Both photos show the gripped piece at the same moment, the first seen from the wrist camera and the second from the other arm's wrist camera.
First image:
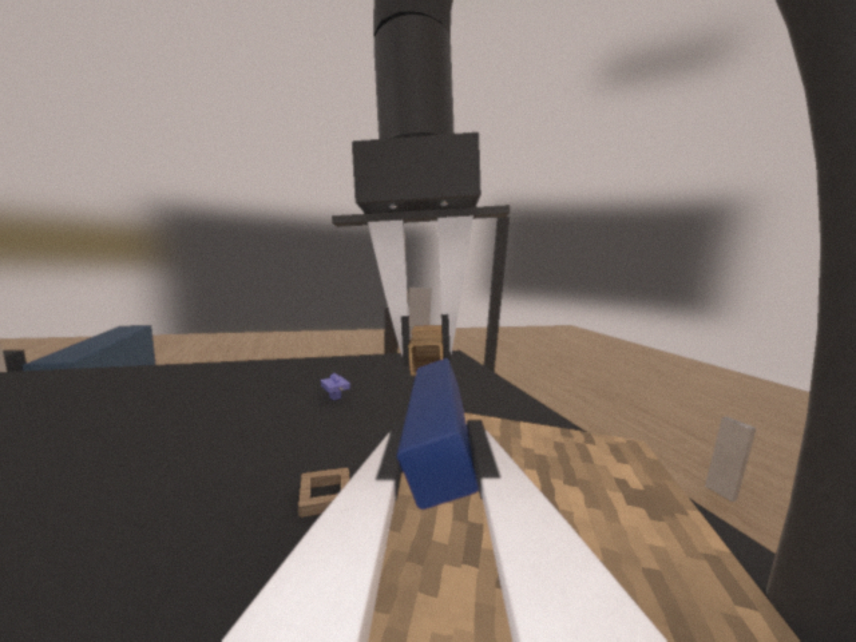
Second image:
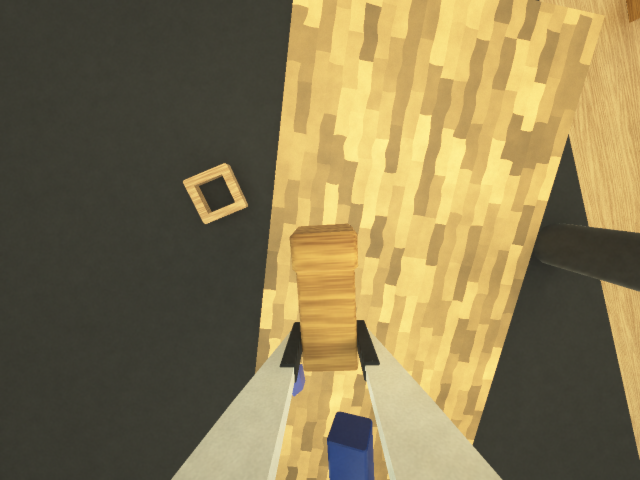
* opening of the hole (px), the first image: (426, 359)
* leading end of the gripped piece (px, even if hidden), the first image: (437, 378)
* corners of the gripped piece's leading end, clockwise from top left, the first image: (417, 369), (447, 358), (458, 388), (428, 398)
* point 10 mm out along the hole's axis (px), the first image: (425, 363)
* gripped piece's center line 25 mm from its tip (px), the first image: (437, 392)
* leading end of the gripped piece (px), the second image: (350, 429)
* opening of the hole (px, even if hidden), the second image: (330, 354)
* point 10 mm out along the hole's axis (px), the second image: (331, 372)
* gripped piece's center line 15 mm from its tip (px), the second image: (351, 455)
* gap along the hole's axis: 42.9 mm
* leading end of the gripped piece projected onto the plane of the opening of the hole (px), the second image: (347, 354)
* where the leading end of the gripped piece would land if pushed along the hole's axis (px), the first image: (437, 358)
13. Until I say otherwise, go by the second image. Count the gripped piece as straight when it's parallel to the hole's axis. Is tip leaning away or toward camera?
away
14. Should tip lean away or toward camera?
toward
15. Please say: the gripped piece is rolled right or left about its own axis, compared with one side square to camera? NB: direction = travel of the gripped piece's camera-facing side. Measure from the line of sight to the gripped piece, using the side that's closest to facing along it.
left
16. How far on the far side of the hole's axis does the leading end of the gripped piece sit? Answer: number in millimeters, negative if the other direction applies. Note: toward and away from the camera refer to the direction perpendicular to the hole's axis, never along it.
-0.3
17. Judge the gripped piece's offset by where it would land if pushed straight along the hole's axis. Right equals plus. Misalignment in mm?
8.1 mm
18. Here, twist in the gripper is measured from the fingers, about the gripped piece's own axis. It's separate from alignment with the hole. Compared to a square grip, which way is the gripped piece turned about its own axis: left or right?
left
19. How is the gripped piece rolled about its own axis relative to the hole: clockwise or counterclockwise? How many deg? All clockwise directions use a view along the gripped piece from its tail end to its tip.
18 degrees counterclockwise
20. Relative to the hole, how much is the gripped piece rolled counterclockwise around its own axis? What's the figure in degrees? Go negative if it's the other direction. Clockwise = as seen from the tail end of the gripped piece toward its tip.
18
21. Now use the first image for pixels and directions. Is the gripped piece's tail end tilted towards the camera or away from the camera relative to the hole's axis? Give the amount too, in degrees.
4 degrees towards
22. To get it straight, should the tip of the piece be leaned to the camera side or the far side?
Lean it 4° to the camera side.
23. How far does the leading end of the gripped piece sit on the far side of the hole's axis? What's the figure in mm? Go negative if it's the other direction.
-1.2
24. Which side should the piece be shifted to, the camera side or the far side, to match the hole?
The far side, 1.2 mm.
